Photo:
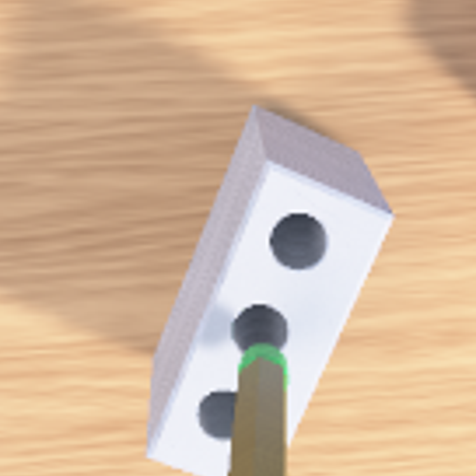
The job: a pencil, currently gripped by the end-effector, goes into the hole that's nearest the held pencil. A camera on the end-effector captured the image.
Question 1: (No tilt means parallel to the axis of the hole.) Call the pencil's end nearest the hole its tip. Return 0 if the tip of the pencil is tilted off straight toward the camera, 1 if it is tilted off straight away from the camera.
1
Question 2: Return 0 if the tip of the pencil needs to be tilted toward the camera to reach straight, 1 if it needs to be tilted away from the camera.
0
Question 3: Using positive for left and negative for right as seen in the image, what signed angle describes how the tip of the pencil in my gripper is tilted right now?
-3°
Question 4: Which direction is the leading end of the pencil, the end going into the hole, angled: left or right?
right
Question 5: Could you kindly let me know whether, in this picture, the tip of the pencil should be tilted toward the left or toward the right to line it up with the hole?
The tip should be tilted toward the left.
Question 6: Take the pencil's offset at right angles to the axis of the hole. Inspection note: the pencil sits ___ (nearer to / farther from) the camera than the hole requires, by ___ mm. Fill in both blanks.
Farther from, 4 mm
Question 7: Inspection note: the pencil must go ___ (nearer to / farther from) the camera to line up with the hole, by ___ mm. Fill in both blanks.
Nearer to, 4 mm
